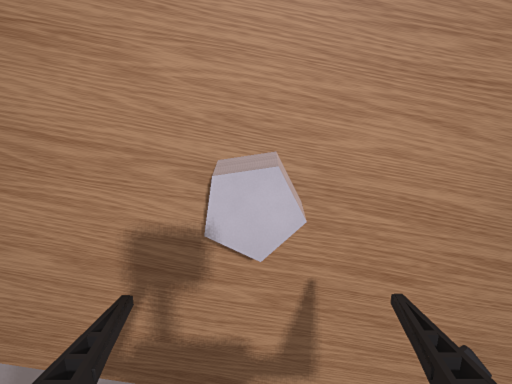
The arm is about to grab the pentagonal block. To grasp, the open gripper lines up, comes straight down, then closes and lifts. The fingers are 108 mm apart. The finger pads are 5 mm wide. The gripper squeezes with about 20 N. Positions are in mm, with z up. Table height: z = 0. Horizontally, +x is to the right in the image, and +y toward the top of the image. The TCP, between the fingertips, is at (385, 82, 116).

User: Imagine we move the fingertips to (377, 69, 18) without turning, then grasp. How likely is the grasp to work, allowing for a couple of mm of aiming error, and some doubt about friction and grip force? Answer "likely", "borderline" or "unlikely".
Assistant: borderline

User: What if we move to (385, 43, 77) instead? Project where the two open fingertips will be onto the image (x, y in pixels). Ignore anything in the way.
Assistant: (161, 319) and (360, 318)

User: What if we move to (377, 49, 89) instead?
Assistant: (140, 323) and (352, 322)

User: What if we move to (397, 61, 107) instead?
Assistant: (169, 328) and (406, 327)

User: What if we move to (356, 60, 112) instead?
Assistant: (78, 337) and (319, 336)

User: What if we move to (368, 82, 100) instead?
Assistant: (107, 279) and (343, 278)

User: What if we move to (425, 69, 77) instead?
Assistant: (235, 278) and (444, 277)

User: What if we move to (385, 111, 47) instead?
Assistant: (163, 183) and (359, 182)

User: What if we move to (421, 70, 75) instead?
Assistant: (227, 275) and (434, 274)
